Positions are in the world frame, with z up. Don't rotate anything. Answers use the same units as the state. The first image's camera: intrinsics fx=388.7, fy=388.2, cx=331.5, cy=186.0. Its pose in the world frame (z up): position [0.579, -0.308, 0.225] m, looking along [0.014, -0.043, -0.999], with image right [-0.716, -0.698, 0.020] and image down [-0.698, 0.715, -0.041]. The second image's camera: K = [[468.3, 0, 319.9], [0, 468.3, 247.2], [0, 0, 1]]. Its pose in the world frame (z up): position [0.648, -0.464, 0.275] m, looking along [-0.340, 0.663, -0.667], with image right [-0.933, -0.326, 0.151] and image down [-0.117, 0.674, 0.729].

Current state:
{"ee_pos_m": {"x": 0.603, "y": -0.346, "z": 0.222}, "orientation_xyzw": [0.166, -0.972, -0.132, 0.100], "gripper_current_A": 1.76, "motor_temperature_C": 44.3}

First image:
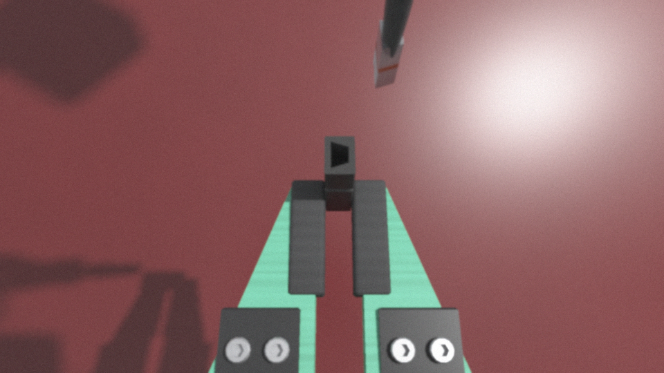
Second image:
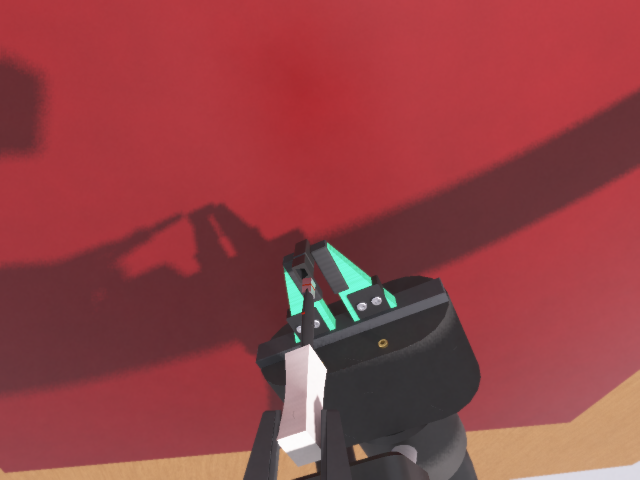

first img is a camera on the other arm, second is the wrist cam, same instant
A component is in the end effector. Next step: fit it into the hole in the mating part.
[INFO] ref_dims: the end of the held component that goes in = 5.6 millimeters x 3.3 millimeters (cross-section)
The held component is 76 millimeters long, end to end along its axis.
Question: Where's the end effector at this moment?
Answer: {"x": 0.603, "y": -0.346, "z": 0.222}
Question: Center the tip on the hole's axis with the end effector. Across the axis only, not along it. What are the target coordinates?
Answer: {"x": 0.605, "y": -0.338, "z": 0.224}
